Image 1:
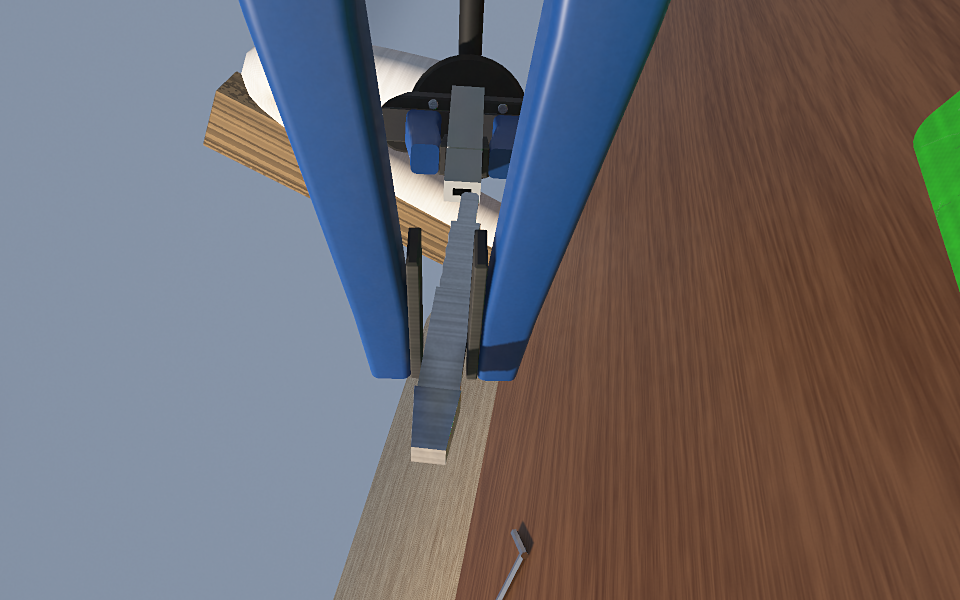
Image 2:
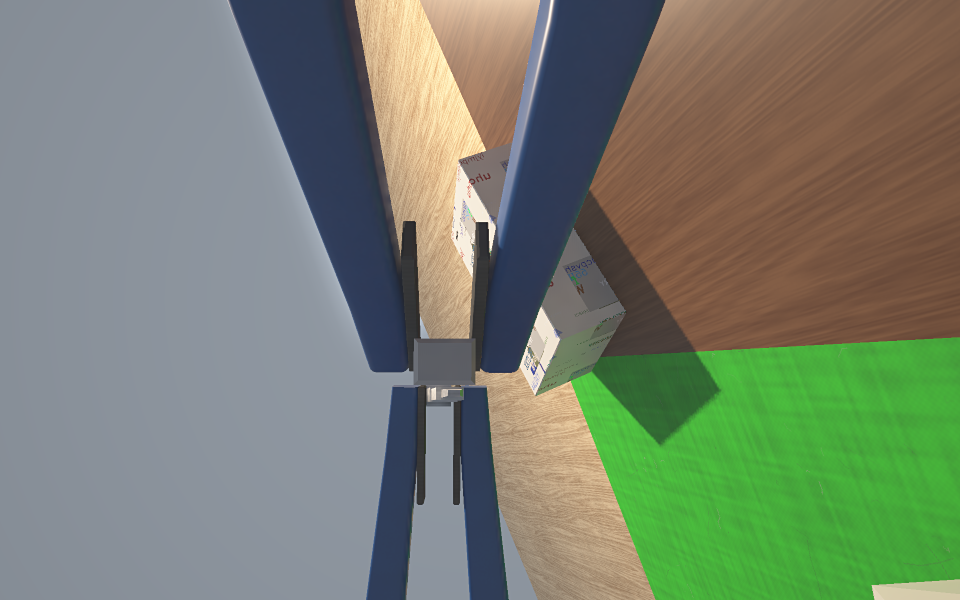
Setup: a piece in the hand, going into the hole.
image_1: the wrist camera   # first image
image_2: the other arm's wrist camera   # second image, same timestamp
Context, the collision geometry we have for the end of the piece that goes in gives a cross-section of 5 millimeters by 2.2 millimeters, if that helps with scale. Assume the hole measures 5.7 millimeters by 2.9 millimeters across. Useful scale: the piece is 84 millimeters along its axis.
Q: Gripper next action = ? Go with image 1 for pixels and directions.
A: Swing the piece's tail end 4° right and 4° away from the camera, pivoting on its tip. Shift the piece 0.0026 m left and 0.0092 m away from the camera. Then slide it straight in.
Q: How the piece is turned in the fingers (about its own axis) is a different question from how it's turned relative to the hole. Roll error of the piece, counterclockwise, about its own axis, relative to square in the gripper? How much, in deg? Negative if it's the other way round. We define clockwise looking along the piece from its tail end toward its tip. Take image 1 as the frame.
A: 0
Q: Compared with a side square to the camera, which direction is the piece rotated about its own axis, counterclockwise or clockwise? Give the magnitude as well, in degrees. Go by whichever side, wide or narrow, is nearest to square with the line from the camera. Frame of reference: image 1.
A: Counterclockwise, 4°
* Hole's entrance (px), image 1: (462, 192)
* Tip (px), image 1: (470, 194)
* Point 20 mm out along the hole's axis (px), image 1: (459, 239)
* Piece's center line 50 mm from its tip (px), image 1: (449, 326)
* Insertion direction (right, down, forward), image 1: [0.02, -0.77, 0.63]
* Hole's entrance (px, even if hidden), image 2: (444, 358)
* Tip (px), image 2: (454, 392)
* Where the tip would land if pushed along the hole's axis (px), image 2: (454, 395)
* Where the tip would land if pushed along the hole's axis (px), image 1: (472, 169)
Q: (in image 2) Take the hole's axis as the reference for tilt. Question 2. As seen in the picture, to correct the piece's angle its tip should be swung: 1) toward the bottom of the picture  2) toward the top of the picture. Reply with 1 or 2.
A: 1
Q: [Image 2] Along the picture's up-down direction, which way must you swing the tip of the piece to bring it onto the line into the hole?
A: Downward
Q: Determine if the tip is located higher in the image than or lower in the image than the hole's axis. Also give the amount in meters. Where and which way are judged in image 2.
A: Lower, 0.0092 m
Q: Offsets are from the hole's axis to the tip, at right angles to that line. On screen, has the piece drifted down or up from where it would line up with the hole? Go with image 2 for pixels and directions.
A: Down
